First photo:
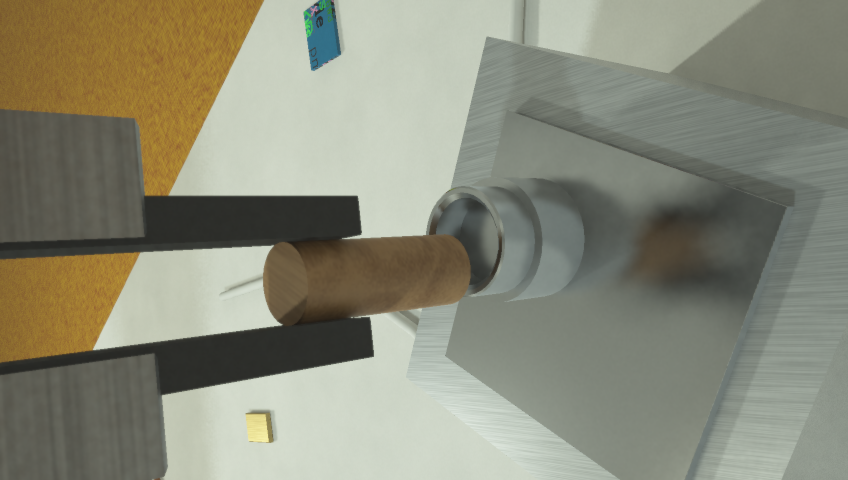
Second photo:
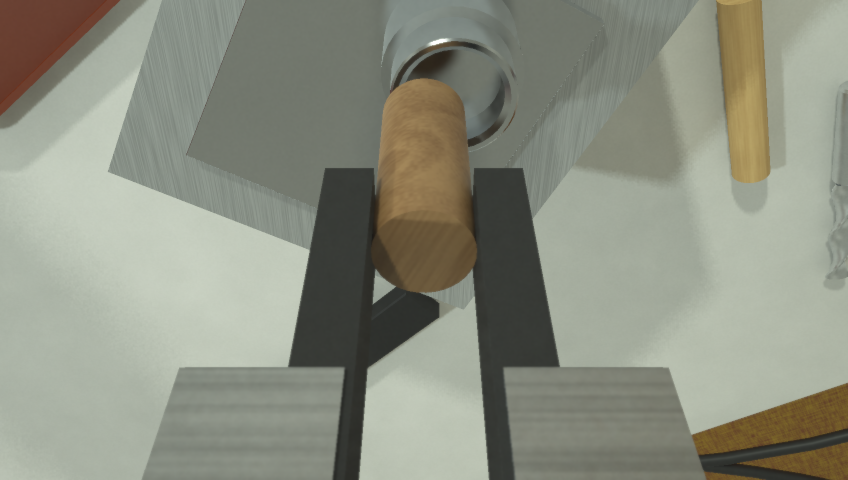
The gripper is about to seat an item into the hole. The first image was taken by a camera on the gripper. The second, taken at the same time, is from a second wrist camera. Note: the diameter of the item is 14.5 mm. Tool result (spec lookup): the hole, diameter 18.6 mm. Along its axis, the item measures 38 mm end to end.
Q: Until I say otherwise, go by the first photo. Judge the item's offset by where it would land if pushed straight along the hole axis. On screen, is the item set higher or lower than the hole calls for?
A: lower
